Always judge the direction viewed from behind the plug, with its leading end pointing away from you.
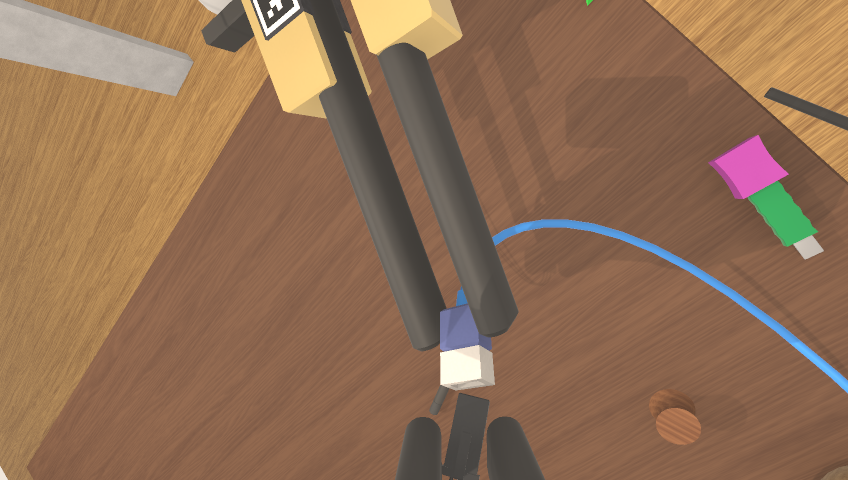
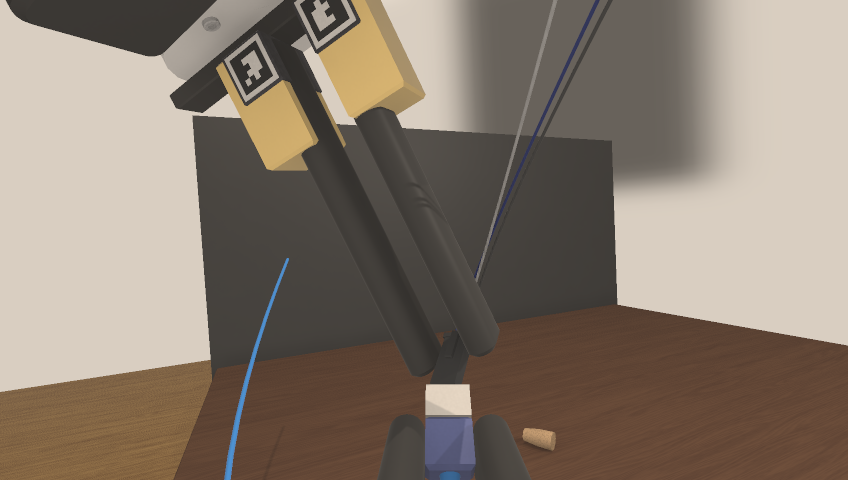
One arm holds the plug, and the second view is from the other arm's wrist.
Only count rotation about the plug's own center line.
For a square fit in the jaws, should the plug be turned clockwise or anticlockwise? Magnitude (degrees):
7 degrees clockwise
